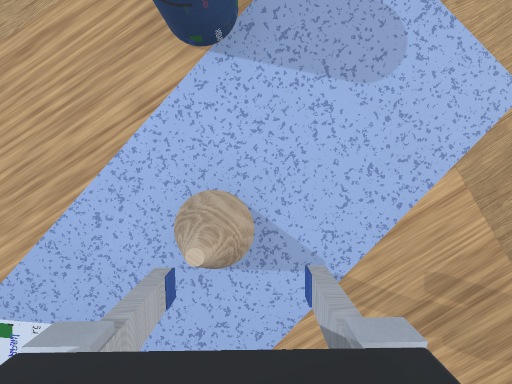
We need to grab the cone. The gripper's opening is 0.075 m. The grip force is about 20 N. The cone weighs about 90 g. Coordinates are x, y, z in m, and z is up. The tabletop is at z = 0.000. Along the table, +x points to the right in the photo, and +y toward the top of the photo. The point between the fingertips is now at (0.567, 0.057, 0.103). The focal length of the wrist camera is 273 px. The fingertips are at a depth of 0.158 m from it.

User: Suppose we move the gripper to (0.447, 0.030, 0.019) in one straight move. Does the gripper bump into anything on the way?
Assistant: Yes.

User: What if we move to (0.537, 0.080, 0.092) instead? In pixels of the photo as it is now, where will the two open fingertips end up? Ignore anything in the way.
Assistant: (131, 238) and (253, 236)

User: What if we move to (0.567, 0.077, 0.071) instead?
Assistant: (188, 234) and (296, 232)
